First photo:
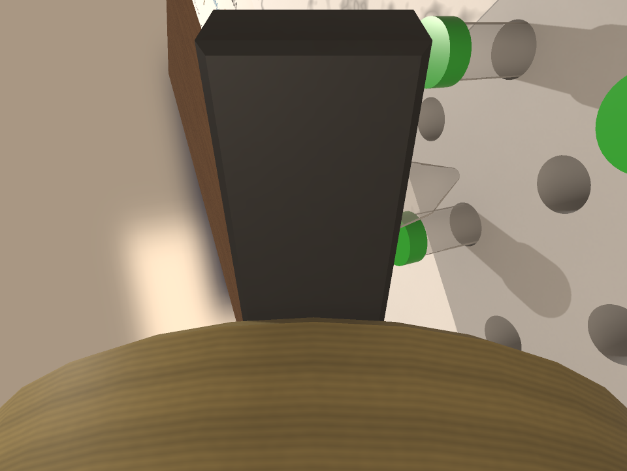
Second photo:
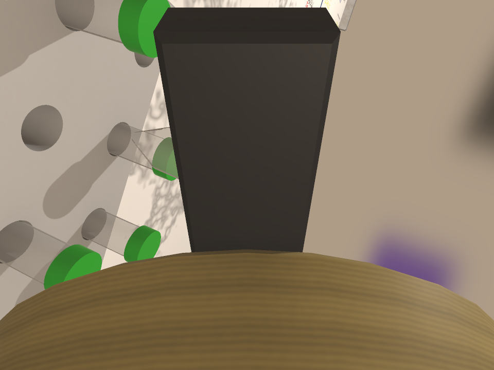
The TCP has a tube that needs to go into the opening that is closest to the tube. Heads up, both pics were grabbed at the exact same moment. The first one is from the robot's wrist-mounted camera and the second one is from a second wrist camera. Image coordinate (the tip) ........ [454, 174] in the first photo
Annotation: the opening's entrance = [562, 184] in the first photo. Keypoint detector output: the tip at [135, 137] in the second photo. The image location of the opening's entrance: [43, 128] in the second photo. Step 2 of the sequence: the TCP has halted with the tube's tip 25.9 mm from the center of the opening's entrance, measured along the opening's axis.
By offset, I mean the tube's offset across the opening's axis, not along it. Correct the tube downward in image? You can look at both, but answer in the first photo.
Yes
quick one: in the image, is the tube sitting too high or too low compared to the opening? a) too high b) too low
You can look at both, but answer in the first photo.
a
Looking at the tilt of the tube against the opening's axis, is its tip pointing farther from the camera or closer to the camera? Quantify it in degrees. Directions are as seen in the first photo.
Farther, 2°
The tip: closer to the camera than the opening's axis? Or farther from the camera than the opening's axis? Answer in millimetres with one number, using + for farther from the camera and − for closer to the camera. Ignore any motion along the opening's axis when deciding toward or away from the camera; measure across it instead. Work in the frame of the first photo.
8.5
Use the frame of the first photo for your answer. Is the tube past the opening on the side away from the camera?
Yes
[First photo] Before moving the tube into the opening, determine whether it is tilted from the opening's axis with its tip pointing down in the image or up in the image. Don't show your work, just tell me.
Up
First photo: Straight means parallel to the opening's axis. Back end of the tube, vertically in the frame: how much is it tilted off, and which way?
10°, down
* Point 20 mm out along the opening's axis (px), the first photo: [503, 196]
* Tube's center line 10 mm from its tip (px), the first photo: [424, 186]
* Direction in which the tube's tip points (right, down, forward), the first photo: [0.85, -0.35, 0.39]
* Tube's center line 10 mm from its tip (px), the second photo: [159, 146]
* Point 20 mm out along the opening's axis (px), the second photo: [95, 149]
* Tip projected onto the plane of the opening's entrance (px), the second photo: [71, 112]
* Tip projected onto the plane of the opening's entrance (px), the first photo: [529, 161]
